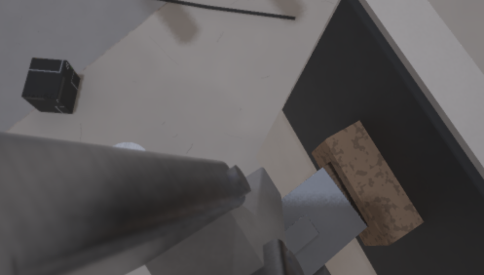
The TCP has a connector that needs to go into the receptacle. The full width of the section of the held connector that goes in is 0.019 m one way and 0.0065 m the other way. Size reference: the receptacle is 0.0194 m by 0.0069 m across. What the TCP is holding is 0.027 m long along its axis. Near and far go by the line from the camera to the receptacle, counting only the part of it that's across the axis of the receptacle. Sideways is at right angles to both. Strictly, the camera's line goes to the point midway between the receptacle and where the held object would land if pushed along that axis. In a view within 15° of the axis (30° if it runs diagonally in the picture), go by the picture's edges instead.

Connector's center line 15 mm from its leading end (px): [300, 231]
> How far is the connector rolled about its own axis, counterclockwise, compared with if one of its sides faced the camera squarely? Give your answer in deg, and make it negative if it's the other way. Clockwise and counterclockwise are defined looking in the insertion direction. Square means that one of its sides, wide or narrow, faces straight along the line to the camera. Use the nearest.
-5
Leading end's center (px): [341, 197]
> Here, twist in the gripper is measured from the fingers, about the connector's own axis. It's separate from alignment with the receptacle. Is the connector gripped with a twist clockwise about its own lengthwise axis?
No
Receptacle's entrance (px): [345, 194]
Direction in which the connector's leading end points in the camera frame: [0.80, -0.50, 0.34]
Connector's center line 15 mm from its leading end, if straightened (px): [296, 225]
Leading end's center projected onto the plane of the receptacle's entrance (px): [345, 194]
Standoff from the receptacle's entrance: 1 mm
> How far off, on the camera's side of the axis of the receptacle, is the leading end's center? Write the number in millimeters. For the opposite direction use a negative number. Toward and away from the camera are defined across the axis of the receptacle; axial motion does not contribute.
0
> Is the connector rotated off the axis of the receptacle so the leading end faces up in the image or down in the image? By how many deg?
Up, 7 degrees
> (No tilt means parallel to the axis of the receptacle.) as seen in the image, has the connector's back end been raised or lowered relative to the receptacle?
it's been lowered.
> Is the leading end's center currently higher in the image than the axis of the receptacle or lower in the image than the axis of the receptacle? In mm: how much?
0 mm
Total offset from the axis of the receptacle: 0 mm
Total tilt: 7 degrees
